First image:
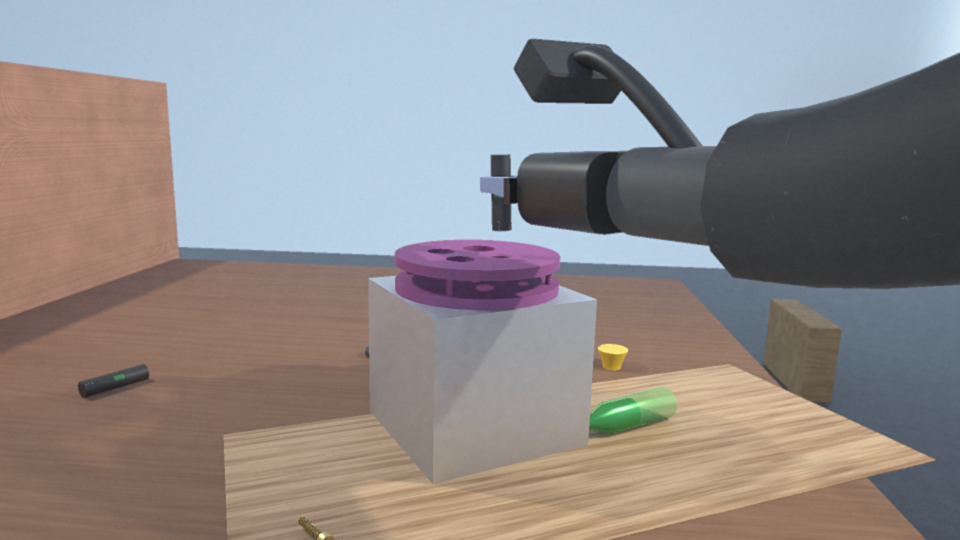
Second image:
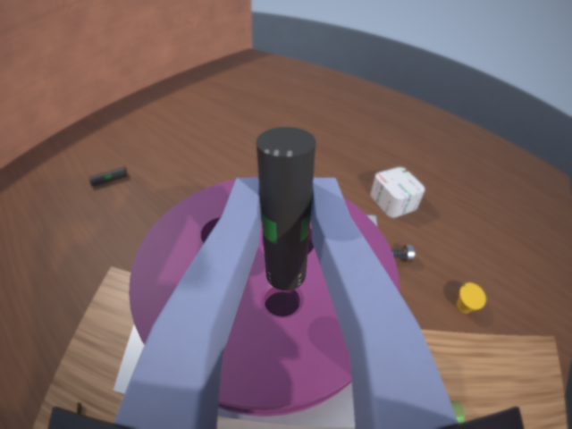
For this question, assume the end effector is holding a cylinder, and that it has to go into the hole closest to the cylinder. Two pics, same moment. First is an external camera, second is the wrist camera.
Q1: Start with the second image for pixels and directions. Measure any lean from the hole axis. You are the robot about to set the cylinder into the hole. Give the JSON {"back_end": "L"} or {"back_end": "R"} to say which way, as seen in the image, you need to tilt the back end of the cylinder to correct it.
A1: {"back_end": "R"}
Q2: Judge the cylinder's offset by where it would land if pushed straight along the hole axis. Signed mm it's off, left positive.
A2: -1 mm
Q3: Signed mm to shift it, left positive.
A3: 1 mm
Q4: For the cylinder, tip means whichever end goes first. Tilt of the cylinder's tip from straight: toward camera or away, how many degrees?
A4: Toward, 2.5°
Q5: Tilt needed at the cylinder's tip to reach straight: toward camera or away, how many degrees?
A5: Away, 2.5°
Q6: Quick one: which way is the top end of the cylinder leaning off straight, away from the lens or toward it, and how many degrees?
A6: Away from the lens, 2.5°
